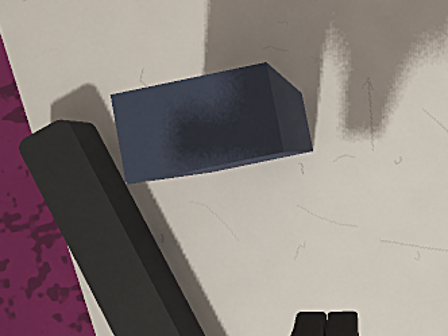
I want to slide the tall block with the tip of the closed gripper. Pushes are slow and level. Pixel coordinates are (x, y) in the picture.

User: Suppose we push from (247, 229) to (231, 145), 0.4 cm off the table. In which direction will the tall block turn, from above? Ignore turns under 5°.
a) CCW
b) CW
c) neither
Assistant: b
